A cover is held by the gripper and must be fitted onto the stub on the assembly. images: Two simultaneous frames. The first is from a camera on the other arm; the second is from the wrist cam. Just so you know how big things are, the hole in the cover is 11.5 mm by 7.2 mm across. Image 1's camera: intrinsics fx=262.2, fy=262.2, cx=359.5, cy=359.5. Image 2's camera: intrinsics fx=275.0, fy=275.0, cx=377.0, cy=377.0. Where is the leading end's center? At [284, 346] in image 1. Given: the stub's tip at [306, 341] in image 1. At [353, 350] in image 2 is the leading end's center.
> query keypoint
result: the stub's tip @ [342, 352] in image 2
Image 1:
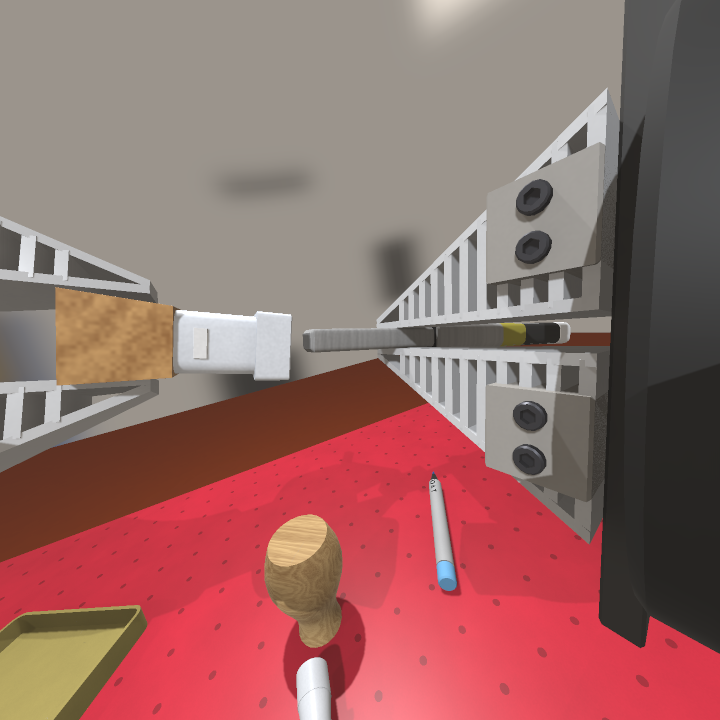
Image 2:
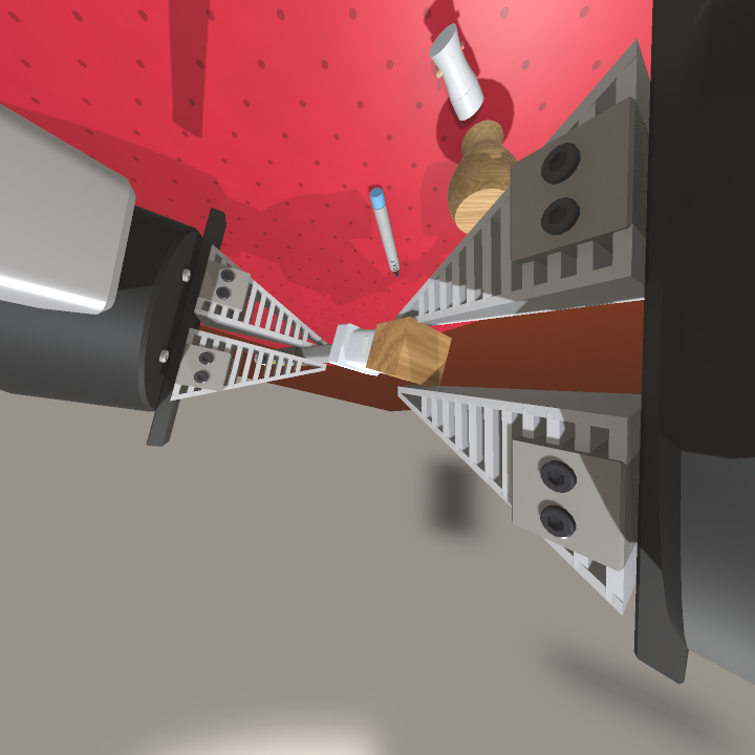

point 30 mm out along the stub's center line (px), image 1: [185, 345]
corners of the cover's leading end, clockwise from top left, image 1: [280, 319], [292, 314], [289, 380], [278, 371]
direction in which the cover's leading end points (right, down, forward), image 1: [0.91, 0.03, 0.42]
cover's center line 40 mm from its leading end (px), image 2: [419, 355]
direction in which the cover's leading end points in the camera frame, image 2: [-0.60, -0.12, 0.79]
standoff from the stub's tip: 6.1 mm
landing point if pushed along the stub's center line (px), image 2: [346, 350]
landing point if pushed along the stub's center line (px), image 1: [305, 345]
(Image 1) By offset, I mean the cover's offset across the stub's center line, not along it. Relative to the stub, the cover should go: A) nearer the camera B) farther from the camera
A
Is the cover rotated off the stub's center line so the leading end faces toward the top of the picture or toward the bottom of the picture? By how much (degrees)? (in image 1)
down, 5°
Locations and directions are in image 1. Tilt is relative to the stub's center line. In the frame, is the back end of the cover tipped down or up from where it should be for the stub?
up
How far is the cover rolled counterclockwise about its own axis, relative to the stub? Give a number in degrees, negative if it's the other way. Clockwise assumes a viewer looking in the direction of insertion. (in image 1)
-1
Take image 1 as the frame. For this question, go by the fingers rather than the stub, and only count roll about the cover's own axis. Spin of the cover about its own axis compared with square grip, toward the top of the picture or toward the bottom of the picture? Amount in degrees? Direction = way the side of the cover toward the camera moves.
down, 17°
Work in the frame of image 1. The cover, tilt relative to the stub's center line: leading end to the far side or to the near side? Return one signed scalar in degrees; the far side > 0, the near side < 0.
0
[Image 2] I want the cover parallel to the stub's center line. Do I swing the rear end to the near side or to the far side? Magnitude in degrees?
far side, 1°
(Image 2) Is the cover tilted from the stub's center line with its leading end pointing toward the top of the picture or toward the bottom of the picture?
up
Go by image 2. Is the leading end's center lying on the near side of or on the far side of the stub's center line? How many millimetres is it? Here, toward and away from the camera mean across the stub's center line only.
far side, 1.9 mm
